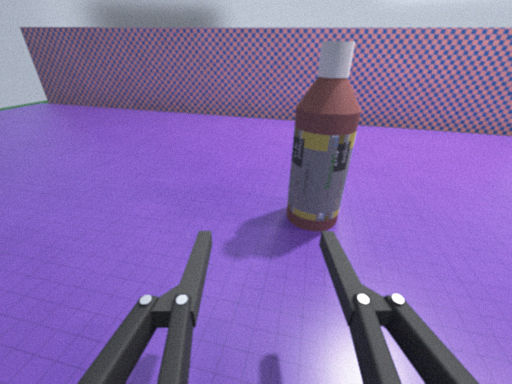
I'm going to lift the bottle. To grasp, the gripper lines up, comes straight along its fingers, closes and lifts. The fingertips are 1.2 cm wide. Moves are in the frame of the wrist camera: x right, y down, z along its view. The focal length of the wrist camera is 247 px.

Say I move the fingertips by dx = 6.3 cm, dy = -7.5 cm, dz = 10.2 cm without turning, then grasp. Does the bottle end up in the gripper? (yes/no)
yes

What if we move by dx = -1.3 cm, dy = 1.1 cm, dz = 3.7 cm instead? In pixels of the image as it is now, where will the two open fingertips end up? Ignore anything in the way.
[204, 242] and [291, 243]

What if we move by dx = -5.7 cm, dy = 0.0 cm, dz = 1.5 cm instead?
[132, 233] and [231, 234]
